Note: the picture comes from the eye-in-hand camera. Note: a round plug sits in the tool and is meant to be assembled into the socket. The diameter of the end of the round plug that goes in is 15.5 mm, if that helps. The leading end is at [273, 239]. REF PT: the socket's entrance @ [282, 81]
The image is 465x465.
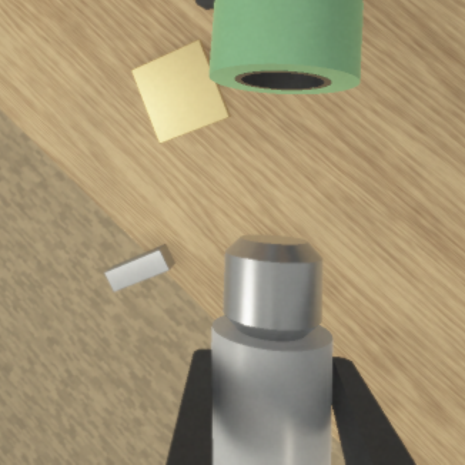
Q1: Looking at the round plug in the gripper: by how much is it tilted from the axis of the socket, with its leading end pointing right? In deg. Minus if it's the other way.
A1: -1.8

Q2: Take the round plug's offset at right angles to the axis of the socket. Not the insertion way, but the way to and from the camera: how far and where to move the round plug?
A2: 13.8 mm farther from the camera

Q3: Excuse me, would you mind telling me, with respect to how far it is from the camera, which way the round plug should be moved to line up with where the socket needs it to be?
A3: Farther from the camera

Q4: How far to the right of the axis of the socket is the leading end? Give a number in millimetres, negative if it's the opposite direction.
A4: 0.1

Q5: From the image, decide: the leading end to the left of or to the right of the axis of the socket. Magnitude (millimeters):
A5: 0.1 mm right
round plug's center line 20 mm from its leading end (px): [270, 369]
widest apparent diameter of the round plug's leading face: 68 px
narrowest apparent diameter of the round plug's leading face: 9 px
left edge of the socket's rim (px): [241, 79]
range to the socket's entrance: 9.5 cm
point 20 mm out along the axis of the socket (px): [276, 183]
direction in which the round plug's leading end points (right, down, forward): [0.05, -0.99, 0.11]
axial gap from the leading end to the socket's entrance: 28.8 mm
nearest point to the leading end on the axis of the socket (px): [273, 229]
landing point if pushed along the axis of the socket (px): [283, 64]
